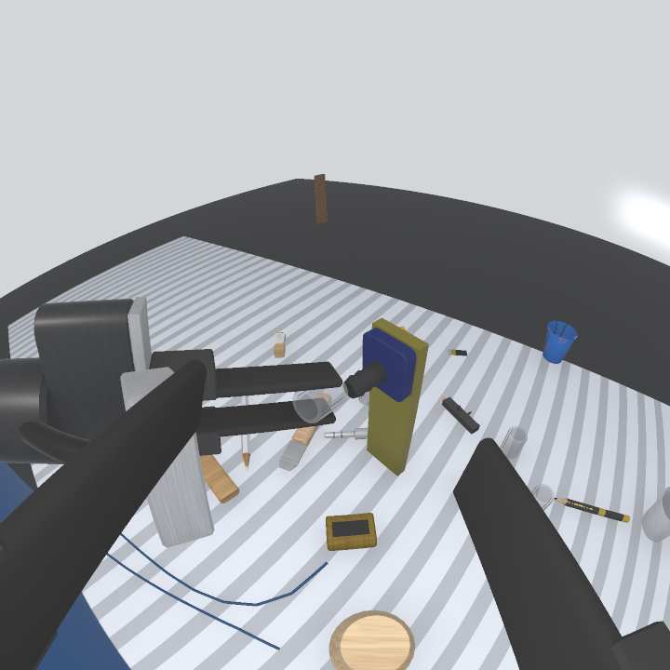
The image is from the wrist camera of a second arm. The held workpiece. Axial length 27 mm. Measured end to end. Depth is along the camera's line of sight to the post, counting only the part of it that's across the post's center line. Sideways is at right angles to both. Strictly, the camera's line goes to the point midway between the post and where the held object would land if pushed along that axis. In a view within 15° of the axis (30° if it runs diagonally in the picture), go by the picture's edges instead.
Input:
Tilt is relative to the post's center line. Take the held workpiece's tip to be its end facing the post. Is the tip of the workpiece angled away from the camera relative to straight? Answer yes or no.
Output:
yes
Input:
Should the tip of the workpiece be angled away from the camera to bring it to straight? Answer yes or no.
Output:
no
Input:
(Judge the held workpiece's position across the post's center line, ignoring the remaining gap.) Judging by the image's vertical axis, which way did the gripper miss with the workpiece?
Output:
Up
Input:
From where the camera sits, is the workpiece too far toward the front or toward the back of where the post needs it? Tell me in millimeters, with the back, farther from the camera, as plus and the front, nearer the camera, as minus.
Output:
-2.8 mm
